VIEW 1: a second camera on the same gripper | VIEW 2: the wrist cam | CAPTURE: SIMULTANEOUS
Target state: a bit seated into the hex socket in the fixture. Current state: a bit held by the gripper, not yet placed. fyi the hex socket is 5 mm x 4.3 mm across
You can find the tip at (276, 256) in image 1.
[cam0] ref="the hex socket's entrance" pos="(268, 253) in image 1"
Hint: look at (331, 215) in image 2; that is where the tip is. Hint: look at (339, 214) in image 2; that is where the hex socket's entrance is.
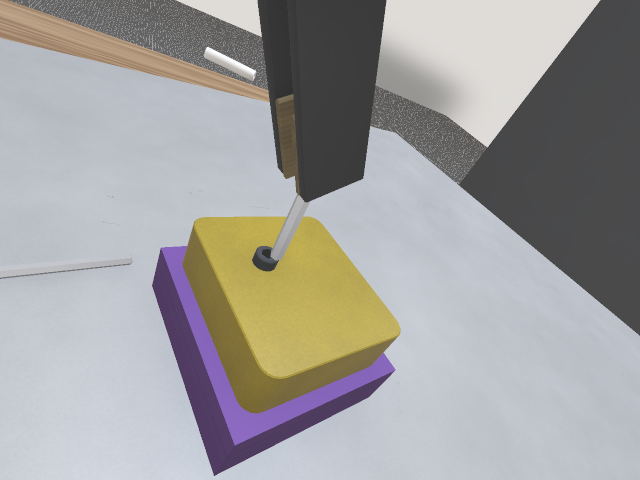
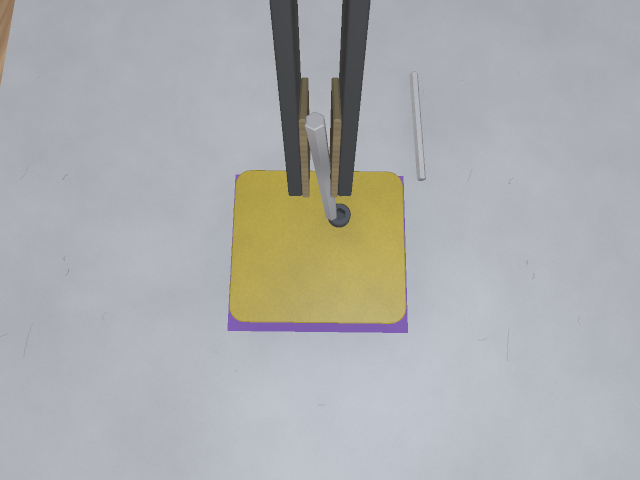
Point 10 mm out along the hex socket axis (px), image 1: (278, 231)
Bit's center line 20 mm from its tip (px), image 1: (296, 213)
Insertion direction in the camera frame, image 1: [-0.41, 0.73, 0.54]
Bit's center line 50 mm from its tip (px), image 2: (318, 143)
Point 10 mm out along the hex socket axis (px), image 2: (341, 207)
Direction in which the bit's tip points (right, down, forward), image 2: [0.09, 0.26, 0.96]
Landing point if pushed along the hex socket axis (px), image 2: (331, 216)
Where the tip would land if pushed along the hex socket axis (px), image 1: (274, 259)
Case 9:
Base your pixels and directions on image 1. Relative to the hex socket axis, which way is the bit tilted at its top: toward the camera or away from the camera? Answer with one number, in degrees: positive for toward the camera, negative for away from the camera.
8
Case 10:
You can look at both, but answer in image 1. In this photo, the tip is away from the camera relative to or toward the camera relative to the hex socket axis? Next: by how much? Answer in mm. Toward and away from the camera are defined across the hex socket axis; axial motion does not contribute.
Toward, 2 mm
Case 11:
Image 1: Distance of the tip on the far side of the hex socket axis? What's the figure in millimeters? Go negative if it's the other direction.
-2
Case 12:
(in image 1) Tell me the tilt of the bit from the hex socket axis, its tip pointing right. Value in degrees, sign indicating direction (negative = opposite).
1
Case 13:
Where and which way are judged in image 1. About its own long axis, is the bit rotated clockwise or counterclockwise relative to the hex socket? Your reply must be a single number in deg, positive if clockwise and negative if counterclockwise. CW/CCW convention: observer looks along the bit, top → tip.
-1
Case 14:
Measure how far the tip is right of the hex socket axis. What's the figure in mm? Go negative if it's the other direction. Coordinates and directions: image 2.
-3
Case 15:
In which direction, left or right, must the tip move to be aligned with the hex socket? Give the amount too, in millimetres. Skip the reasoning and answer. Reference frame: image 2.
Right, 3 mm
